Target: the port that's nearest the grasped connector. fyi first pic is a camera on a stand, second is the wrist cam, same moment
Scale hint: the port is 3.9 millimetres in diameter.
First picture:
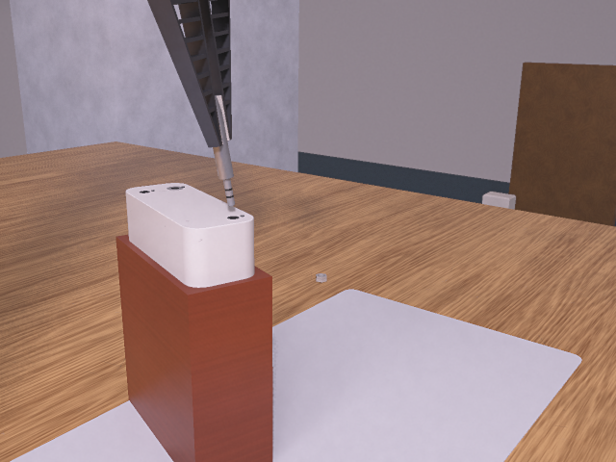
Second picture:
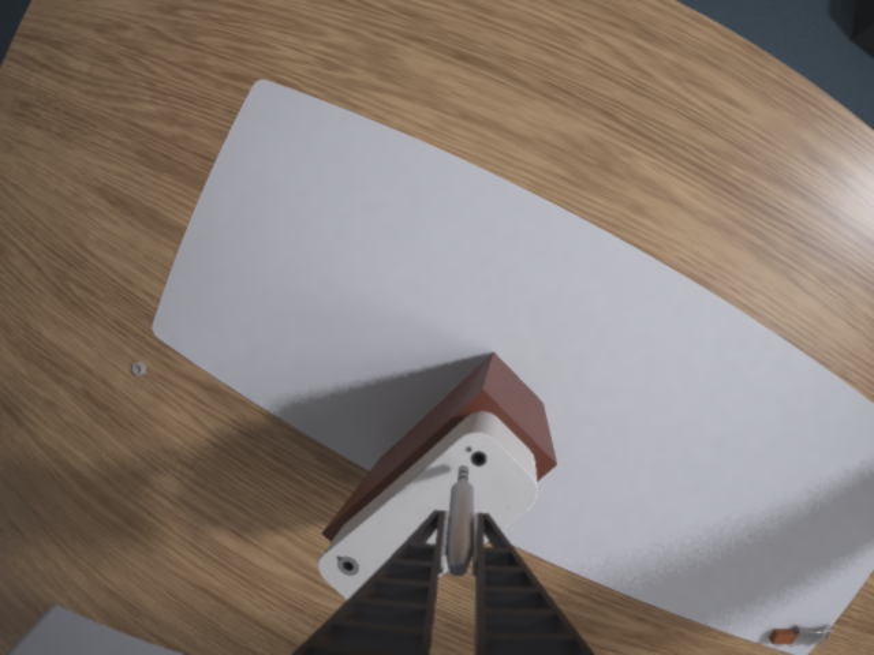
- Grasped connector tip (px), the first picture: (231, 205)
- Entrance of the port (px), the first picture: (233, 217)
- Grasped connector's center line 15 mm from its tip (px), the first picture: (225, 175)
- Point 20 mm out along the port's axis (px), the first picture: (232, 175)
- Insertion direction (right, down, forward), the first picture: [-0.01, 0.96, 0.29]
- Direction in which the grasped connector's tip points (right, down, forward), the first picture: [0.14, 0.93, 0.34]
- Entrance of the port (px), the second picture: (478, 458)
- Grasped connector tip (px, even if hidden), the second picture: (463, 468)
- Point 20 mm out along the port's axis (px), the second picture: (474, 481)
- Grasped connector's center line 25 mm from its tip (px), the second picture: (461, 510)
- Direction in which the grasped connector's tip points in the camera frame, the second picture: [0.07, -0.23, 0.97]
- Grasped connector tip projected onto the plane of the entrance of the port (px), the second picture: (464, 464)
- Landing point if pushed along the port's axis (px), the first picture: (231, 214)
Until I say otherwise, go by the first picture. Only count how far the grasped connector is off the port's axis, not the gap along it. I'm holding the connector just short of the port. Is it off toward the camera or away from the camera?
It's off away from the camera.
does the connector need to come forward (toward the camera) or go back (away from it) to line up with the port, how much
forward, 5.1 mm
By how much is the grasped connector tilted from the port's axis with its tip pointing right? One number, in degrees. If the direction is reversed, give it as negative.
9
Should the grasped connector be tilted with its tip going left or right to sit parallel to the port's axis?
Left
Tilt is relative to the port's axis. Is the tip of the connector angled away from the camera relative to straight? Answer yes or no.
yes
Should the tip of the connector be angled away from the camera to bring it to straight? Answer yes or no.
no
